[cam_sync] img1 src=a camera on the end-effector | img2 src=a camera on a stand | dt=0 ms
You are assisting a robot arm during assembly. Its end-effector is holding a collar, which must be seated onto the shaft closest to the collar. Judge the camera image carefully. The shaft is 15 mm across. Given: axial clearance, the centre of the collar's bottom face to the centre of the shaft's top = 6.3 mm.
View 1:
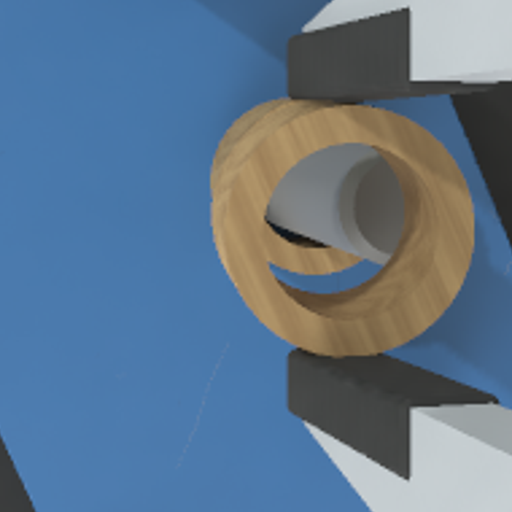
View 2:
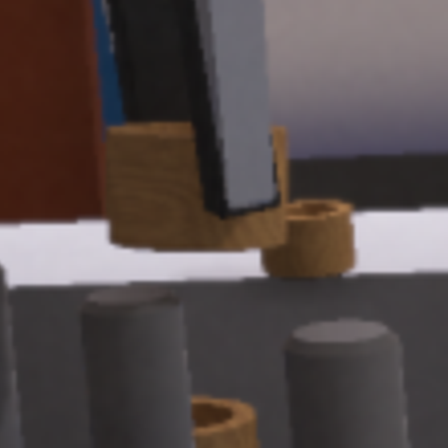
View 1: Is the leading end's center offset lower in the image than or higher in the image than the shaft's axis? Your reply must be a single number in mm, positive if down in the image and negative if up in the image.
3.1
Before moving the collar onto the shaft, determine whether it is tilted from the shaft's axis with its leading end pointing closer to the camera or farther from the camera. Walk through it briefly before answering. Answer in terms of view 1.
If it were straight, the collar would be seen about 15° from end-on
It's seen about 11° from end-on
Its tail end leans 15 - 11 = 4° closer to the camera, so its leading end points farther from the camera
So: farther
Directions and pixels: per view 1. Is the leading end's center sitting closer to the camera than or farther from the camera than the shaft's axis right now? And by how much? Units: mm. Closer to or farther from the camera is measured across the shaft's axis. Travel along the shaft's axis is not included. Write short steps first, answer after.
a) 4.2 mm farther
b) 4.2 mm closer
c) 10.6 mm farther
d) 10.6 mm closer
View 1: leading end at [325, 213], shaft at [402, 206]
View 2: leading end at [197, 241], shaft at [129, 294]
Let g be the gap along the axis, d the offset away from view 1's camera, and s the offset downward in view 1
s ≈ 3.1 mm
In view 1 it looks -8.2 mm out along the axis: 0.31 g + 0.95 d - 0.03 s = -8.2
In view 2 it looks 6.9 mm out along the axis: 0.98 g - 0.01 d + 0.21 s = 6.9
Solving: g = 6.3 mm, d = -10.6 mm
So: d
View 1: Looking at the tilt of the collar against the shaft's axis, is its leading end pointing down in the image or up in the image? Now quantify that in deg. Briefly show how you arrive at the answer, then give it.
Leading end at [325, 213]
10 mm back along its center line: [340, 224]
If it were straight, that would be at [348, 220]
The difference has a component of 5.8 px down in the image
At about 9.32 px/mm, that's 5.8 / 9.32 = 0.6 mm
Its tail end leans asin(0.6 / 10) = 3° that way, so its leading end points up in the image
So: 3° up
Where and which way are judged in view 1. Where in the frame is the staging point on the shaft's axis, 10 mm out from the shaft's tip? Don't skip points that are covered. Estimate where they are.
[428, 212]
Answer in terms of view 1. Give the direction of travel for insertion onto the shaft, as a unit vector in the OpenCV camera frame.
[-0.23, -0.03, 0.97]
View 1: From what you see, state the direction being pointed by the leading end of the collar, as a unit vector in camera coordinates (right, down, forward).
[-0.14, -0.07, 0.99]
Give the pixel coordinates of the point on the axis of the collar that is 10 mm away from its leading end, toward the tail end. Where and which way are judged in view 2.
[196, 173]
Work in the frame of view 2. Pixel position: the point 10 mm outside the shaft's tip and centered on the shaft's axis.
[123, 226]
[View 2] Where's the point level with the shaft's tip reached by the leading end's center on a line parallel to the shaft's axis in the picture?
[200, 284]
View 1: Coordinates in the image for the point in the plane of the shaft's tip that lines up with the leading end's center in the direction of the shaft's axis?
[312, 209]
